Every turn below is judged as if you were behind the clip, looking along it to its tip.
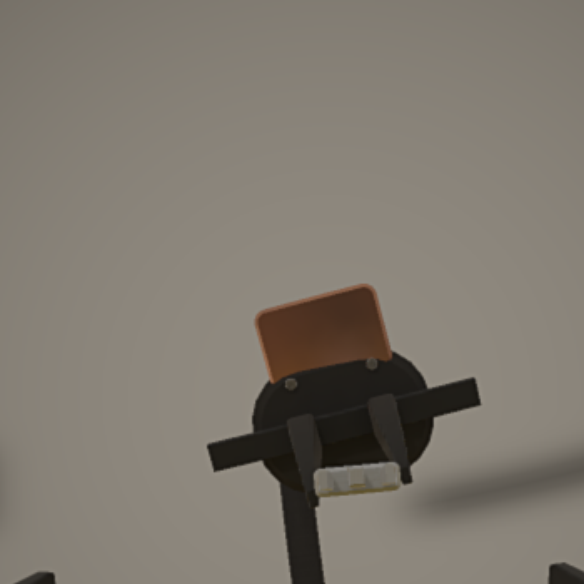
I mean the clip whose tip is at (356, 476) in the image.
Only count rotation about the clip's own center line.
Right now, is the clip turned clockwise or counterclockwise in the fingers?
counterclockwise
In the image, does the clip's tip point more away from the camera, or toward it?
toward
